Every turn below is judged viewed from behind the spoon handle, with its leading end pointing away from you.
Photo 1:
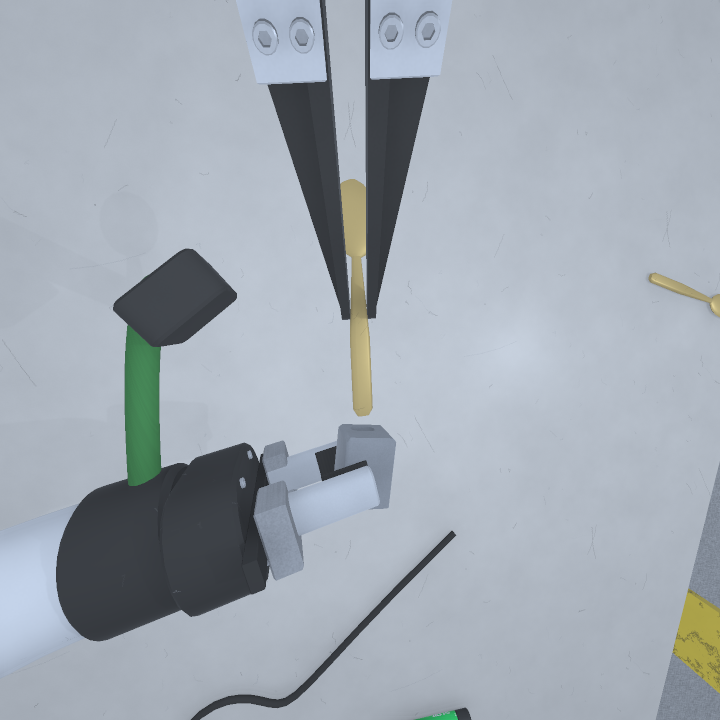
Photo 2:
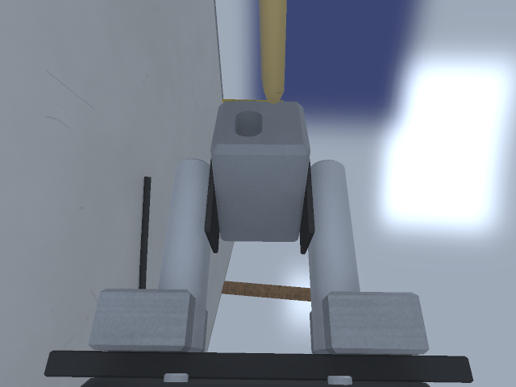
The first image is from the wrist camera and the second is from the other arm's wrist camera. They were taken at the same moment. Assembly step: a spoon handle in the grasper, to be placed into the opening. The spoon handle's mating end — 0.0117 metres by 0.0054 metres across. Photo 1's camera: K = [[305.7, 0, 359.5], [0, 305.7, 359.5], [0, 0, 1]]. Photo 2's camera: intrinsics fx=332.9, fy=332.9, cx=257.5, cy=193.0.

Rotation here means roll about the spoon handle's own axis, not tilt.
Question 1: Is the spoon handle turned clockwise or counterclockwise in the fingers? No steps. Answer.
counterclockwise
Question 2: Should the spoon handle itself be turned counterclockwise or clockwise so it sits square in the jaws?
clockwise
